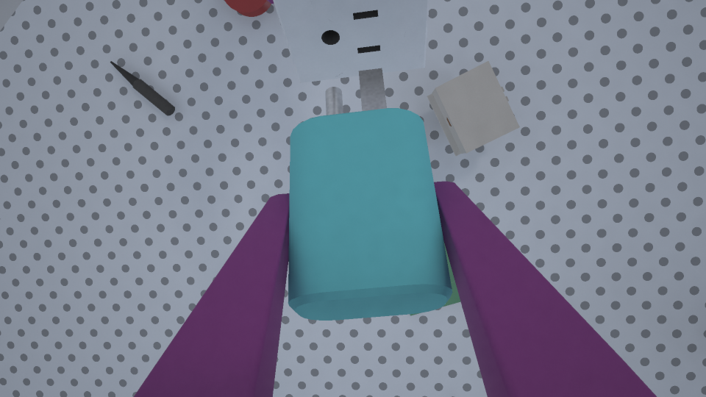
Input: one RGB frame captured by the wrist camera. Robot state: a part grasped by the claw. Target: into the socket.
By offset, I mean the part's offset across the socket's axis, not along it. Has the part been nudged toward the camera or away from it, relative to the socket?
Away from it
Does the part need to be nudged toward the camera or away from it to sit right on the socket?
Toward it
